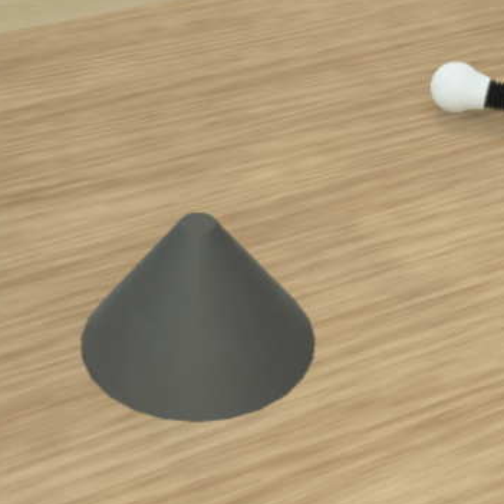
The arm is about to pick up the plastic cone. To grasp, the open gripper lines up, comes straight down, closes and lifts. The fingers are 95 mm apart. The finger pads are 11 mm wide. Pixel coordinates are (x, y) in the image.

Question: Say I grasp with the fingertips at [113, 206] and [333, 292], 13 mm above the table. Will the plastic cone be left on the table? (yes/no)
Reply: yes
